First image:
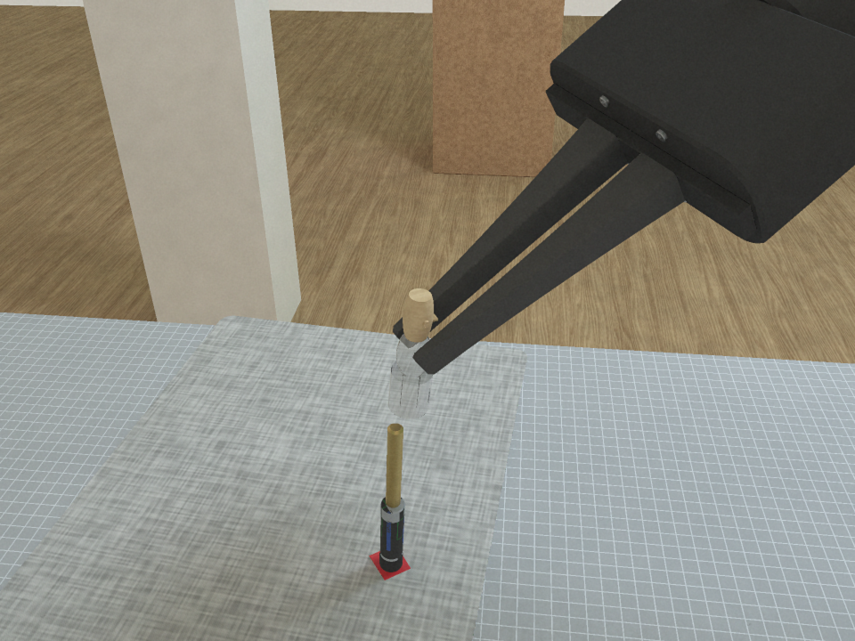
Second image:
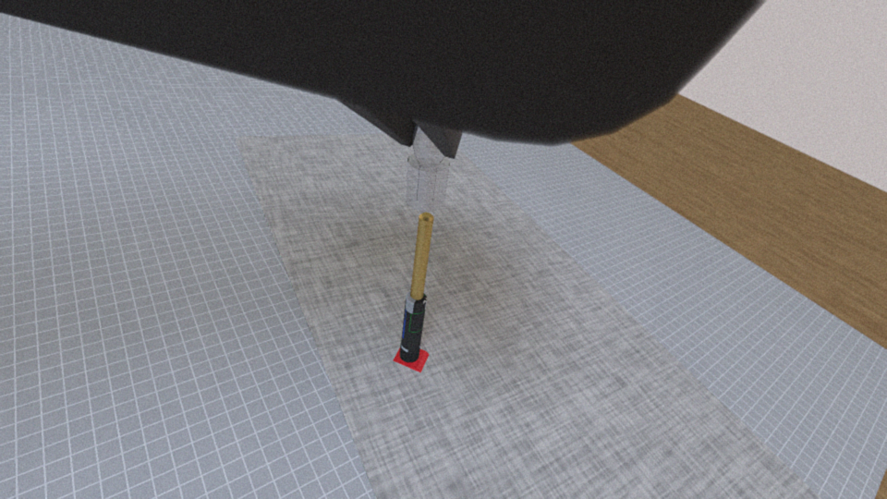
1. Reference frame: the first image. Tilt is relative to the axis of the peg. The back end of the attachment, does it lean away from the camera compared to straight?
Yes

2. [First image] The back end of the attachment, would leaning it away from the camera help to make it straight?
No

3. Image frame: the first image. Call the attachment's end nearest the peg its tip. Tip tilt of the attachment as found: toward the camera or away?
As found, the tip is tilted 2° toward the camera.

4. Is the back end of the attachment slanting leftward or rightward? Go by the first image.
It slants rightward.

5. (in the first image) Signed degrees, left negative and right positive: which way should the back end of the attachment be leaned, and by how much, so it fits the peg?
-3°

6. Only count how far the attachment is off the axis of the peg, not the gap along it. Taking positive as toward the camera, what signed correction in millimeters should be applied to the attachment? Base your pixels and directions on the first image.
+3.0 mm

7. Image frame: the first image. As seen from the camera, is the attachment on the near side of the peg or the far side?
far

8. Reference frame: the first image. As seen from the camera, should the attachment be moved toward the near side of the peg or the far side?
near

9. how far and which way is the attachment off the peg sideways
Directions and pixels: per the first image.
5.2 mm right

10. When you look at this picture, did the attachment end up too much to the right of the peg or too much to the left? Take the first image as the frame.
right
